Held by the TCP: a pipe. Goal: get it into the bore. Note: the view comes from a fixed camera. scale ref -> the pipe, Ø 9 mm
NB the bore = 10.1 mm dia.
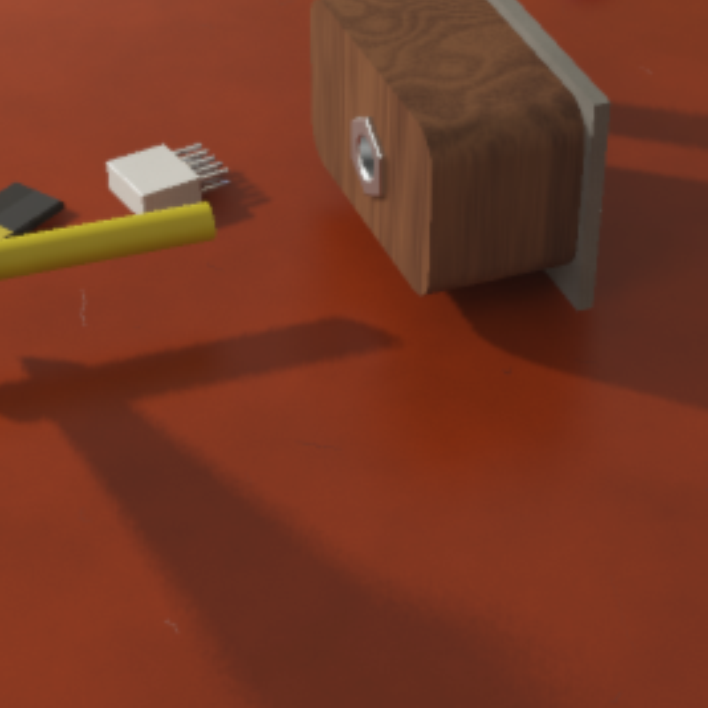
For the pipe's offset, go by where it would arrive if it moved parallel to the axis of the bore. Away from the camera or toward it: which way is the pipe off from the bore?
away

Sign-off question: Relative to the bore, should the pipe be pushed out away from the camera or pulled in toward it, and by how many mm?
In toward the camera, 4.8 mm

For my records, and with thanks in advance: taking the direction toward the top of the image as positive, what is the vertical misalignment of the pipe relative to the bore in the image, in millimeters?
-7.5 mm
